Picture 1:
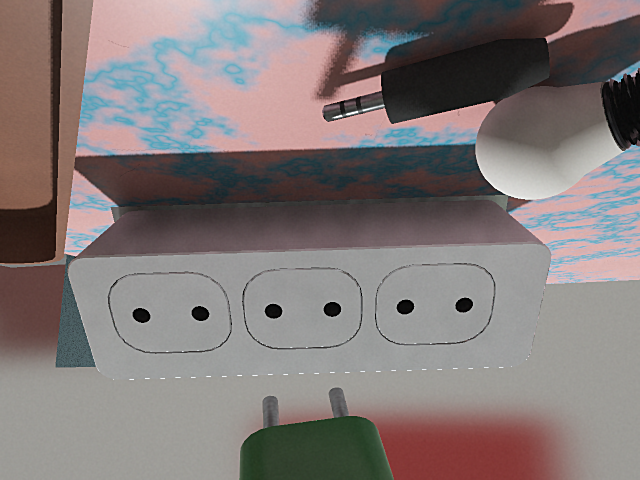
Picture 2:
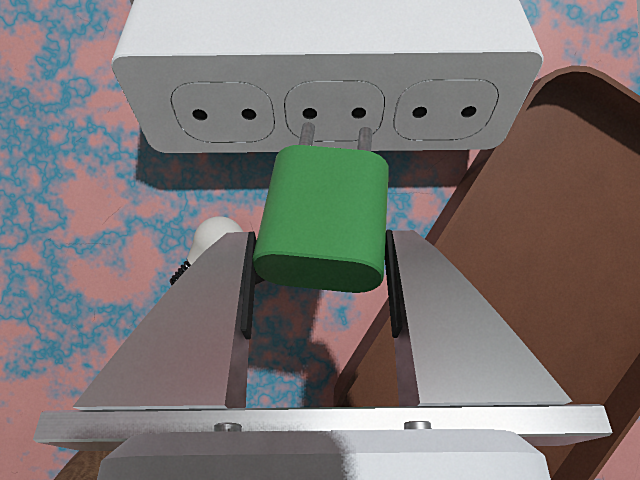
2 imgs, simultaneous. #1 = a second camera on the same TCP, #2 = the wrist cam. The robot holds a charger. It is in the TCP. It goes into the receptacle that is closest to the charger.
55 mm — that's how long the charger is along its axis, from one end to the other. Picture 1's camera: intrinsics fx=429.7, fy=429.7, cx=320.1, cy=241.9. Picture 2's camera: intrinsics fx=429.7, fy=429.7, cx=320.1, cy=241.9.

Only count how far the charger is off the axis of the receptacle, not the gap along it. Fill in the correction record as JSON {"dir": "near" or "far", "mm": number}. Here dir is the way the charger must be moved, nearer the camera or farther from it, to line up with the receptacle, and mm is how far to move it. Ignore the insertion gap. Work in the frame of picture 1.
{"dir": "near", "mm": 14.3}

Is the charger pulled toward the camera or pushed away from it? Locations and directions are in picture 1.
pushed

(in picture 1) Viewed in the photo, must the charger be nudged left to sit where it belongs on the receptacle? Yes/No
Yes

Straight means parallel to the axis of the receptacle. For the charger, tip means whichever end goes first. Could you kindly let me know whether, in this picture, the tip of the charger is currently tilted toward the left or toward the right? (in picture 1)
The tip is tilted toward the left.
